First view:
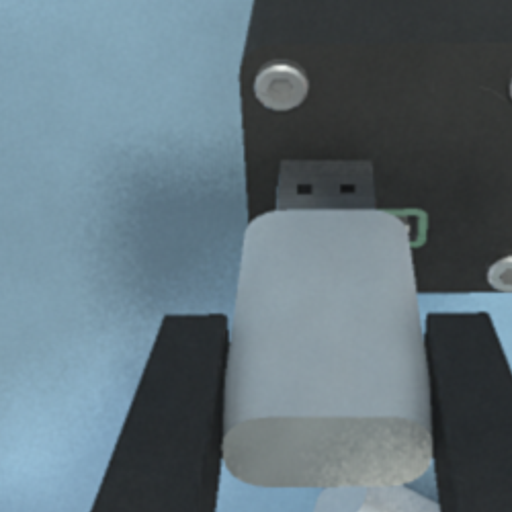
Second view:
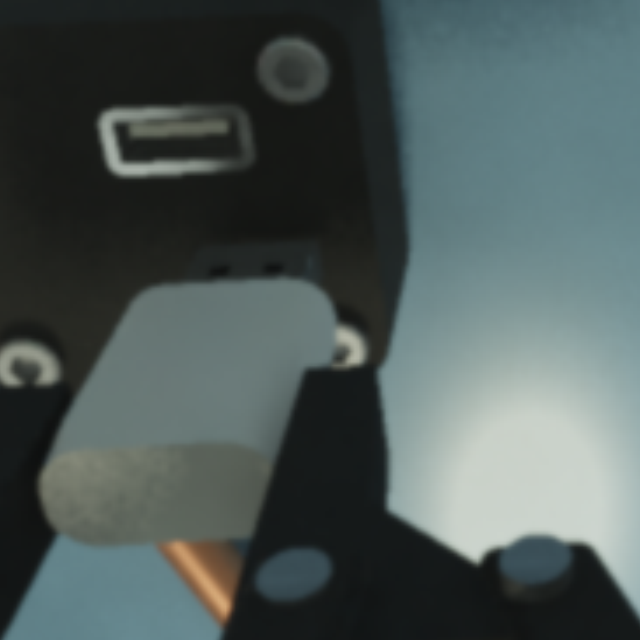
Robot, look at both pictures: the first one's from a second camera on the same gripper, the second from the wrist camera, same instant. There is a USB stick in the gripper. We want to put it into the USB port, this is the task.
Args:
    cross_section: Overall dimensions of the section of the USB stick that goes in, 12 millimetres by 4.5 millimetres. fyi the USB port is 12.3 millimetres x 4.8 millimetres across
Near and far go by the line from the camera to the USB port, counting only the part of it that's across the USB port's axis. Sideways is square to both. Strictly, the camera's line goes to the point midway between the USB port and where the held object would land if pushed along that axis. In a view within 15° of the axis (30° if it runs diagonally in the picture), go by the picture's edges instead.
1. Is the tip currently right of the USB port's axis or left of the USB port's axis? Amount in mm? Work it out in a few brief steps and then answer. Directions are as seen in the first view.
Tip at (325, 173), USB port at (375, 228)
Gap along the axis ≈ 3.2 mm
Pushed straight in, it lands at (325, 157)
Its miss has a component of 46.0 px left
Scale that way ≈ 7.16 px/mm
Offset = 46.0 / 7.16 = 6.4 mm
Final answer: 6.4 mm left
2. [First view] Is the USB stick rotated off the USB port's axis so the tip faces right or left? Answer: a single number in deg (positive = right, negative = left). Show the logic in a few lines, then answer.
Tip at (325, 173)
30 mm back along its center line: (327, 383)
If it were straight, that would be at (327, 383)
The difference has a component of 0.0 px right
At about 10.65 px/mm, that's 0.0 / 10.65 = 0.0 mm
Its tail end leans asin(0.0 / 30) = 0° that way
Final answer: 0
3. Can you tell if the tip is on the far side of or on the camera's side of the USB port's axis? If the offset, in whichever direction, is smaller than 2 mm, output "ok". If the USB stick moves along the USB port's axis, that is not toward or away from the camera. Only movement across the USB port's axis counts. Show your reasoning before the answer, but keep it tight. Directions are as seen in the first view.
The first view: tip at (325, 173), USB port at (375, 228)
The second view: tip at (262, 261), USB port at (178, 140)
Let g be the gap along the axis, d the offset away from the first view's camera, and s the offset to the right in the first view
s ≈ -6.4 mm
In the first view it looks -7.3 mm out along the axis: 0.69 g + 0.72 d + 0.03 s = -7.3
In the second view it looks 6.3 mm out along the axis: 0.48 g - 0.66 d + 0.58 s = 6.3
Solving: g = 3.1 mm, d = -12.9 mm
Final answer: camera's side
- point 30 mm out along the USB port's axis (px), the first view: (394, 436)
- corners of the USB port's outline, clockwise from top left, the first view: (332, 215), (419, 215), (417, 241), (332, 241)
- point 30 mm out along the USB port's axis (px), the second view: (75, 295)
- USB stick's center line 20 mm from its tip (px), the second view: (214, 372)
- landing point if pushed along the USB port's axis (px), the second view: (268, 246)
